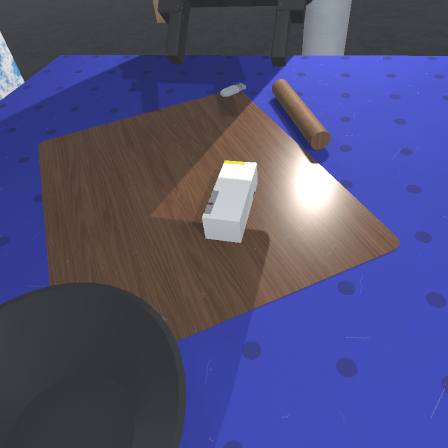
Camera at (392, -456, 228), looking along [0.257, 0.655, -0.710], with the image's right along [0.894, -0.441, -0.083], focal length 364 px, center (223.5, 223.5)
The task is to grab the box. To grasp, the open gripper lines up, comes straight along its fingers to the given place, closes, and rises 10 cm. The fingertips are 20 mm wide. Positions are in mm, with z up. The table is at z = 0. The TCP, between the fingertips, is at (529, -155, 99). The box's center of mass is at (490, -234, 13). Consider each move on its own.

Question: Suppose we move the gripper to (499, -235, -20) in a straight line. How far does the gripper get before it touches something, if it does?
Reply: About 115 mm

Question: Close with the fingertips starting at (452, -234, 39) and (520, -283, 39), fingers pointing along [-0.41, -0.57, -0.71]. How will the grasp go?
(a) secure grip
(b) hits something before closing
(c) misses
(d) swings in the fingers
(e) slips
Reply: c

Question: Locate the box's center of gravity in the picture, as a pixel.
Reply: (232, 199)
